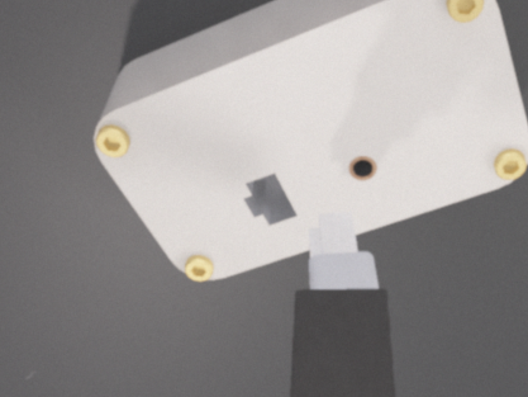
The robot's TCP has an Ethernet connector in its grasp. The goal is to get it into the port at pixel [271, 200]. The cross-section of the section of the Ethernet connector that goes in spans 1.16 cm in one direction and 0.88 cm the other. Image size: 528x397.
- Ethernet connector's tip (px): (335, 235)
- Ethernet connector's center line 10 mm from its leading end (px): (339, 265)
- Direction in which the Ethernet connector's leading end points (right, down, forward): [-0.07, -0.69, 0.72]
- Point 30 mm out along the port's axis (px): (263, 288)
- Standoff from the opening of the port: 16 mm
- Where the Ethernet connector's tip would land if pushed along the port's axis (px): (335, 192)
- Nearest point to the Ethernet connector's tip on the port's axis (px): (267, 243)
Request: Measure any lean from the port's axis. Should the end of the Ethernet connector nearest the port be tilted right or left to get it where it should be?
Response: right
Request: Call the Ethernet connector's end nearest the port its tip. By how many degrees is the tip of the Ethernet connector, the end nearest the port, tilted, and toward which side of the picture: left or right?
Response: 4° to the left
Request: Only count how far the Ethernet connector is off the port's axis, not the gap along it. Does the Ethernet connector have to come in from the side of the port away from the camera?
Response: No
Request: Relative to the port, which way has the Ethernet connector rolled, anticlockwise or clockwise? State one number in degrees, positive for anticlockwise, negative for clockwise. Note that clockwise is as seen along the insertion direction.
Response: -21
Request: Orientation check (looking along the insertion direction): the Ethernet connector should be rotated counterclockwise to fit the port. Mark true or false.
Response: True
